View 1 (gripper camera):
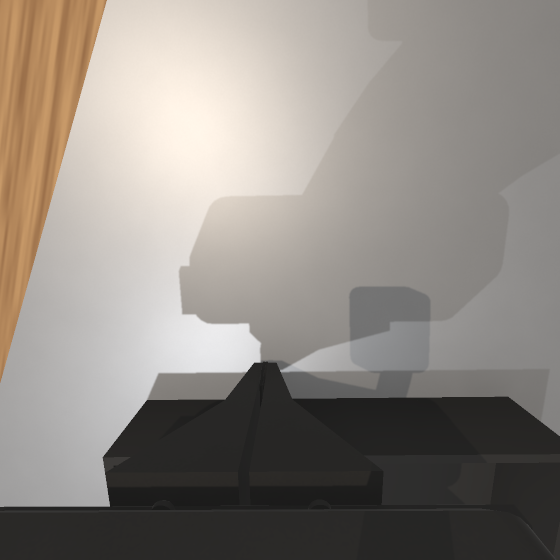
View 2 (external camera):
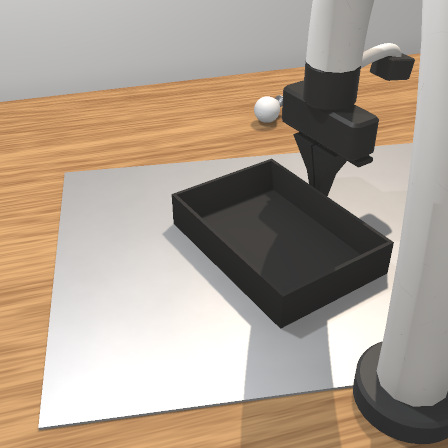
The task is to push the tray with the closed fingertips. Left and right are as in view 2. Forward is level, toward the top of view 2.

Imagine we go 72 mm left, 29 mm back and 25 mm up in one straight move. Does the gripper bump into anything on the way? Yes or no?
Yes
